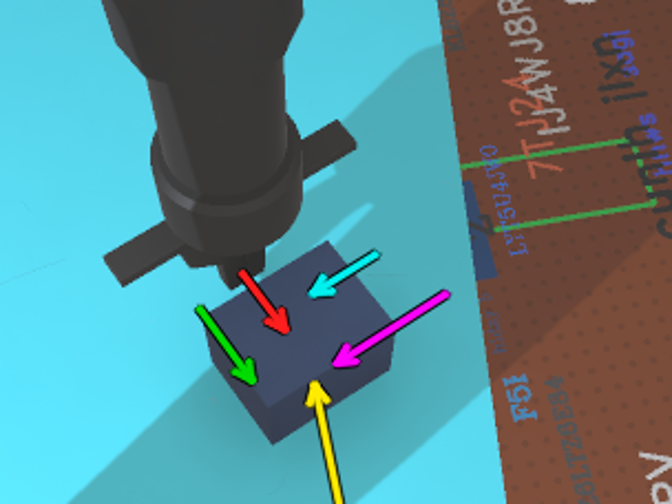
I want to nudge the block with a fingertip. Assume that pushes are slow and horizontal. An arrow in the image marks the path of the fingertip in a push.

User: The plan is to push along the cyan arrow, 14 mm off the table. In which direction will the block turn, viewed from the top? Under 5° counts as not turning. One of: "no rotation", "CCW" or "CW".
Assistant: CCW
